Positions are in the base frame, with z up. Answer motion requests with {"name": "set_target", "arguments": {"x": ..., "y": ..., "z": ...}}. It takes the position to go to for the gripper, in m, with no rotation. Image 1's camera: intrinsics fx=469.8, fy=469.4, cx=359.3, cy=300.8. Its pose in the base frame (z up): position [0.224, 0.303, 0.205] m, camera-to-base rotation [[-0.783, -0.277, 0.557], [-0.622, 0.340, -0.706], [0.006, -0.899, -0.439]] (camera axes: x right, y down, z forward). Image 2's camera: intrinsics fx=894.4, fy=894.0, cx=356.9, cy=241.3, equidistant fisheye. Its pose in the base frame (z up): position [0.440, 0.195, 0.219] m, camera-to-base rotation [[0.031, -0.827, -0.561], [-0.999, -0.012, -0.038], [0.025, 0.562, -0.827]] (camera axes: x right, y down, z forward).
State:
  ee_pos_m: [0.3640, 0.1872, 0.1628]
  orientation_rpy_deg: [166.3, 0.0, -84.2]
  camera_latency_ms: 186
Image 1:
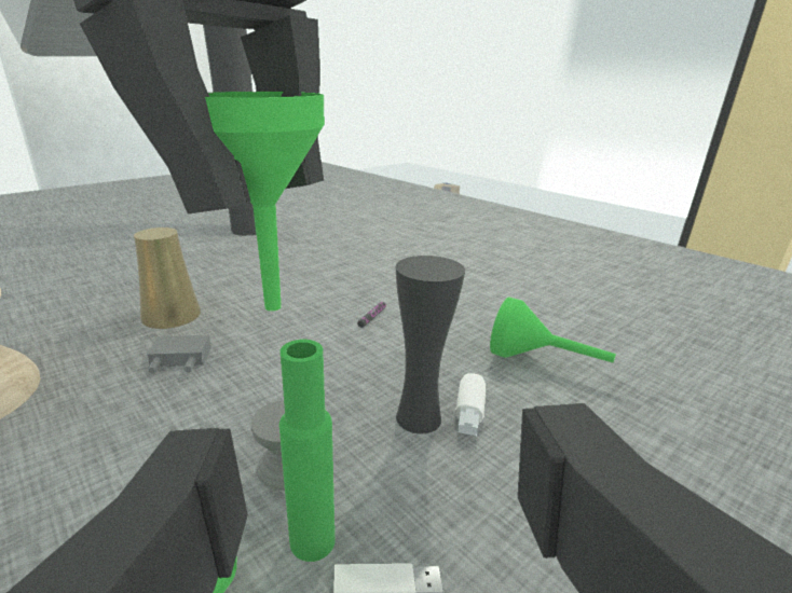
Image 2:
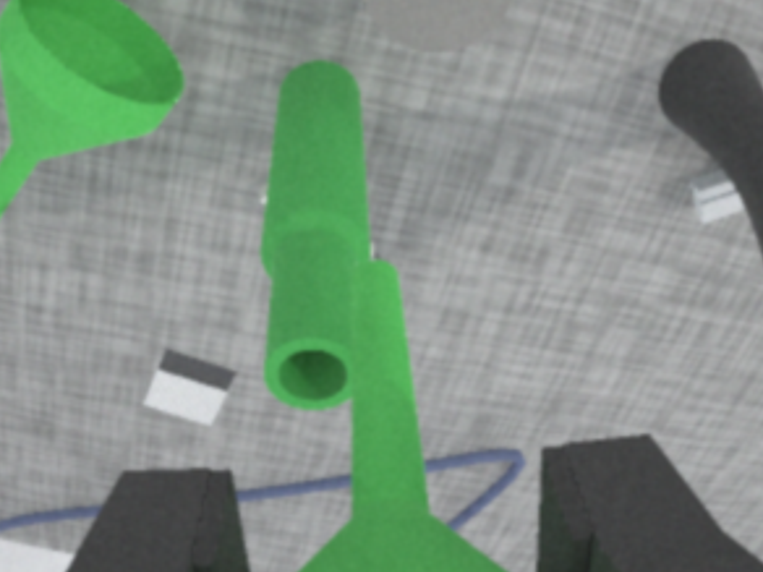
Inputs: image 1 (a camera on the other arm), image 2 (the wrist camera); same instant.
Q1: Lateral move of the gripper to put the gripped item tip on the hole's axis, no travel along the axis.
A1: {"name": "set_target", "arguments": {"x": 0.3386, "y": 0.1962, "z": 0.1628}}

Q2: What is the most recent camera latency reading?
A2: 186 ms
